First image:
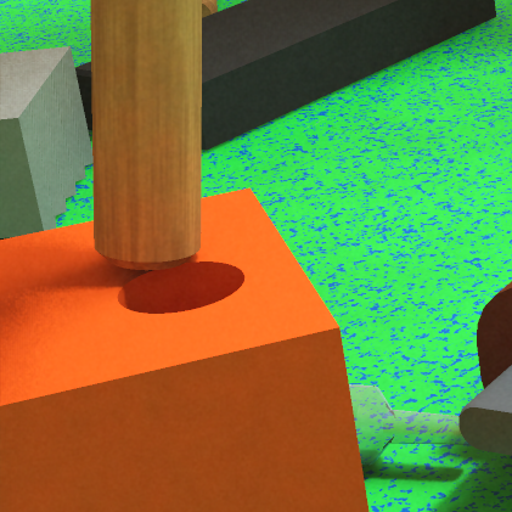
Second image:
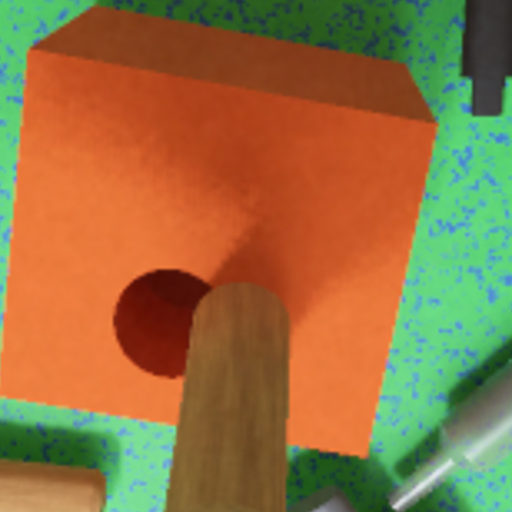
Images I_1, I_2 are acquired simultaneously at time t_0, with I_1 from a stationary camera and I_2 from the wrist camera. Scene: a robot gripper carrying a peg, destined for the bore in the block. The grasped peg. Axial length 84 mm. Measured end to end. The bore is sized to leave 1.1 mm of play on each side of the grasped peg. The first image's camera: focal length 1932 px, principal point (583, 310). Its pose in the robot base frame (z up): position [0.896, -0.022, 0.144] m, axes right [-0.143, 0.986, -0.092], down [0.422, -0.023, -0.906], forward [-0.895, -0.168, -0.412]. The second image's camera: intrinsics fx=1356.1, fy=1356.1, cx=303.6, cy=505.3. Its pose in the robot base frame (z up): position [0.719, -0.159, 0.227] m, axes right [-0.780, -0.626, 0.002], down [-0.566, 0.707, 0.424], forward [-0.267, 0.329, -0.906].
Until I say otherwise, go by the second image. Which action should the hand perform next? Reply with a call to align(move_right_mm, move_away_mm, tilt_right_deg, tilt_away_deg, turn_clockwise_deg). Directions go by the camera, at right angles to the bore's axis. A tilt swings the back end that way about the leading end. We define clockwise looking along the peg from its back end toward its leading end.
align(-9.0, 2.8, -2, -10, 0)
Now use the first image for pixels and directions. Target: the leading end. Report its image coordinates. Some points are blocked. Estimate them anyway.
(147, 257)
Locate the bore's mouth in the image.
(181, 286)
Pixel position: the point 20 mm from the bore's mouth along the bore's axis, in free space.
(149, 125)
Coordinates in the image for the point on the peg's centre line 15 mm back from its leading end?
(147, 136)
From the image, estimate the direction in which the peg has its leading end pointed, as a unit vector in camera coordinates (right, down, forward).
[-0.07, 0.94, 0.33]
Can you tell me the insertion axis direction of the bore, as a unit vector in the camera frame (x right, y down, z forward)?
[0.09, 0.91, 0.41]
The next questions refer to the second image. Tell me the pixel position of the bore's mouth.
(170, 324)
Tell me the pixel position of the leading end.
(242, 321)
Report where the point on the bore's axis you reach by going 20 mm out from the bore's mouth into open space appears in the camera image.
(155, 376)
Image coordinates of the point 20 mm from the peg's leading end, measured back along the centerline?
(235, 401)
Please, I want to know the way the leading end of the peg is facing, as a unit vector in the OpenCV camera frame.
[0.01, -0.58, 0.81]
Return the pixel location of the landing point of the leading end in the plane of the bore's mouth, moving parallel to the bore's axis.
(242, 318)
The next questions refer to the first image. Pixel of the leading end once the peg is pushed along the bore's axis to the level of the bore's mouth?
(149, 264)
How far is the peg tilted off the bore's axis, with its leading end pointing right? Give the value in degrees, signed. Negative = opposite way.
-10
